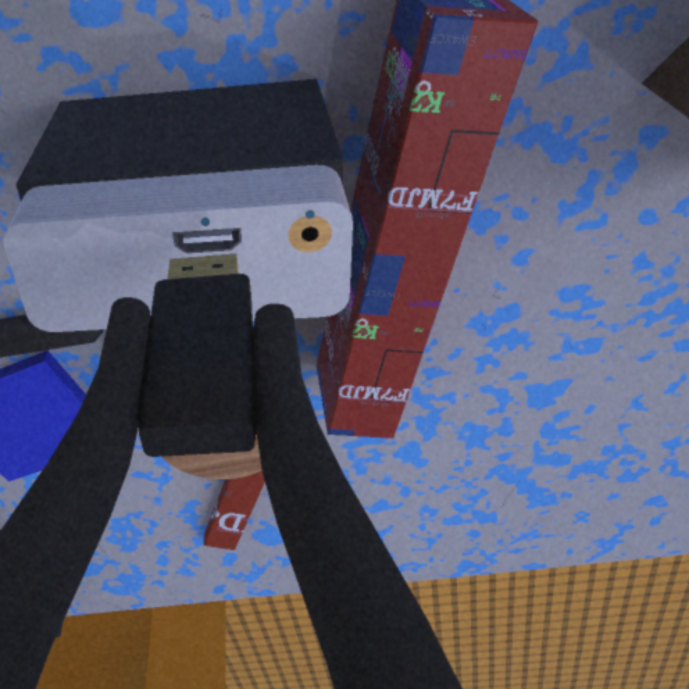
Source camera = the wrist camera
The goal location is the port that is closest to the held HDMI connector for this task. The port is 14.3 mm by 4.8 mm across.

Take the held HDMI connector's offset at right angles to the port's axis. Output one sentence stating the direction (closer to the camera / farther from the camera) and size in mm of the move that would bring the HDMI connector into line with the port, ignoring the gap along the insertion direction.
Move it 2.3 mm farther from the camera.
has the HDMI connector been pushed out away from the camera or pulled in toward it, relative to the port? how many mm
pulled in toward the camera, 2.3 mm
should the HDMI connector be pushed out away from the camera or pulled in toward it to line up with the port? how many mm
pushed out away from the camera, 2.3 mm
